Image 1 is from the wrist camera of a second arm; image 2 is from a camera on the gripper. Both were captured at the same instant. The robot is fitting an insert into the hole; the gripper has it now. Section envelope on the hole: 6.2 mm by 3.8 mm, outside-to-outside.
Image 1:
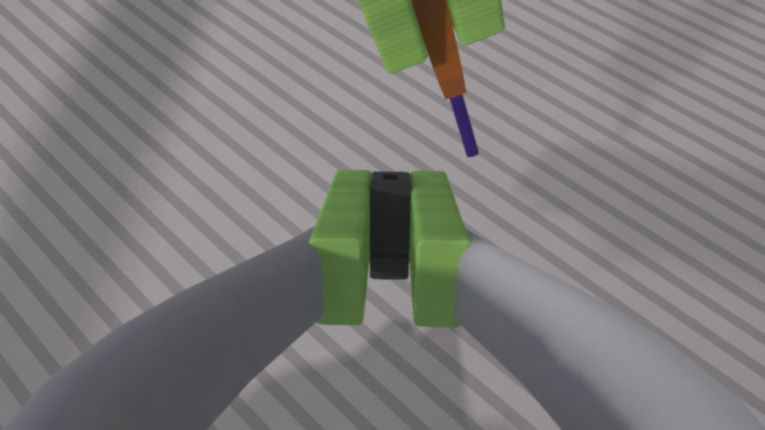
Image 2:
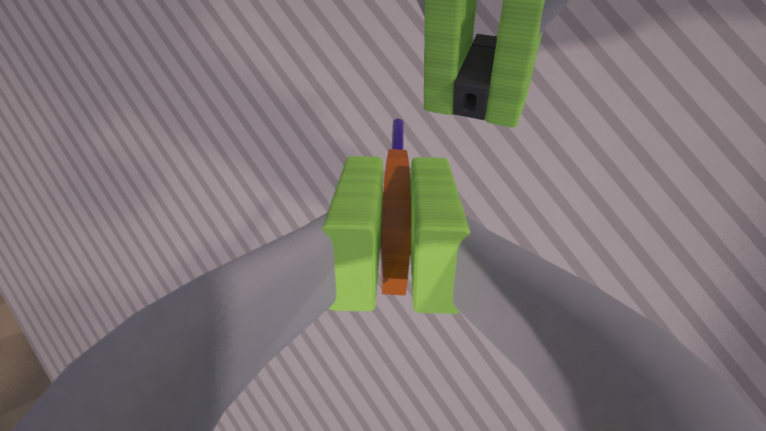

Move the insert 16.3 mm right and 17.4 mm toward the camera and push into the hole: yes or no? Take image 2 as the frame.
No. Swing the insert's tail end 16 degrees left and 18 degrees away from the camera, pivoting on its tip. Twist it 6 degrees counterclockwise, as seen from its tail end. Then make that move, and guide it straight in.
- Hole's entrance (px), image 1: [390, 176]
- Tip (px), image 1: [472, 152]
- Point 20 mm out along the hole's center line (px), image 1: [392, 90]
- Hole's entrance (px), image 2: [469, 102]
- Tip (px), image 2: [397, 126]
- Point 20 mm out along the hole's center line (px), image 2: [448, 152]
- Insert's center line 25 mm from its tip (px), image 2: [396, 176]
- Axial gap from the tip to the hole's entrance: 4.2 mm
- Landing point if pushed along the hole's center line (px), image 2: [402, 117]
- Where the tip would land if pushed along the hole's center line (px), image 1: [471, 168]
